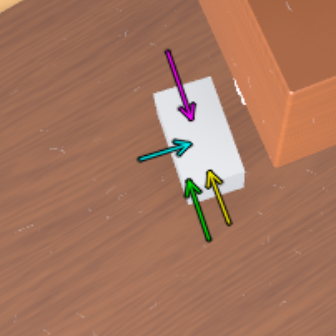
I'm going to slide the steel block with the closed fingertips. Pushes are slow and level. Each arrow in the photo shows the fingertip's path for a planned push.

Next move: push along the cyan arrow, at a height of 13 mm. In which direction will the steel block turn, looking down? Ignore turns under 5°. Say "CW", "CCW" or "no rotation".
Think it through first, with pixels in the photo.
The push goes from (140, 159) to (189, 144).
In the photo, it goes mostly right.
The center of mass is at (199, 141).
The push's line passes through the center of mass.
Pushing right, through the center of mass, slides it with almost no turn.
Answer: no rotation
